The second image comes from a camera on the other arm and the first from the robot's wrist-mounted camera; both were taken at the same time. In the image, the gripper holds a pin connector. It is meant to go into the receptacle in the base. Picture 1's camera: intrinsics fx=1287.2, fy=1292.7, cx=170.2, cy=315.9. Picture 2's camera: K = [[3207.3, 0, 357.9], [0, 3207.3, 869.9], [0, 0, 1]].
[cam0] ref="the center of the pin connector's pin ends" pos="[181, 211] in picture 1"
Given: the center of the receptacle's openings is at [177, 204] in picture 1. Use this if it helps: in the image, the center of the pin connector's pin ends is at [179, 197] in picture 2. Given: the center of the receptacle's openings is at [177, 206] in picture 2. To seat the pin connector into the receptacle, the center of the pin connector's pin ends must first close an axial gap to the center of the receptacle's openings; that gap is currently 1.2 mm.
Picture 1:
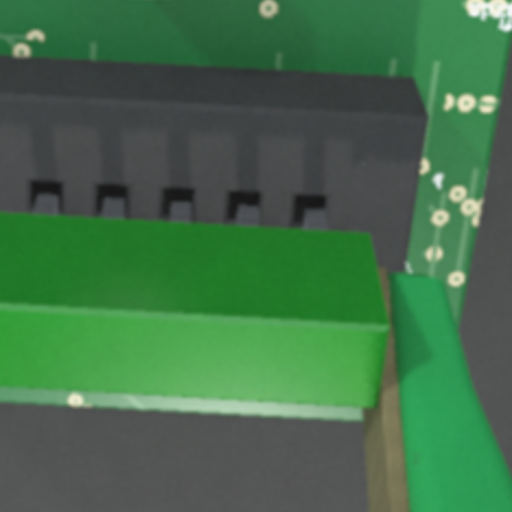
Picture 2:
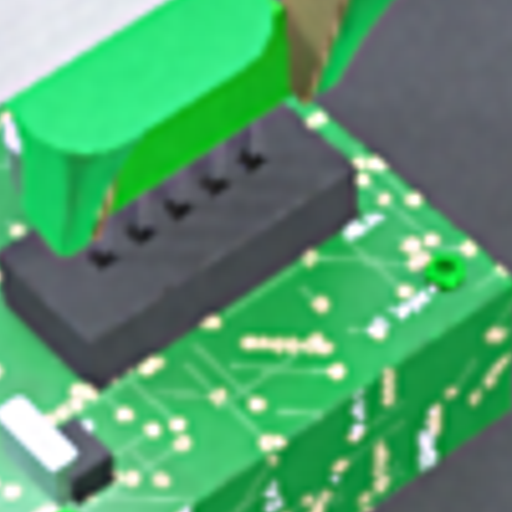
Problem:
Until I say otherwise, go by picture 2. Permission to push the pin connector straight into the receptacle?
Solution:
Yes. It's lined up and straight, so guide it straight in.
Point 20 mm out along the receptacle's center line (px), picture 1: [170, 338]
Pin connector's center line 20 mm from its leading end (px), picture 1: [172, 349]
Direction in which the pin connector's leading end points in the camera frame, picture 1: [0.04, -0.50, 0.87]
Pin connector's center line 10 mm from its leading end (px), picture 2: [172, 131]
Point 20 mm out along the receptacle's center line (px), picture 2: [165, 72]
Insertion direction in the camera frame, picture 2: [0.01, 0.49, 0.87]
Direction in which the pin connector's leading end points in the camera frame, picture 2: [0.02, 0.49, 0.87]
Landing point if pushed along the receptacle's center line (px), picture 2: [179, 205]
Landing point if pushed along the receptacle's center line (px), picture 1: [181, 204]
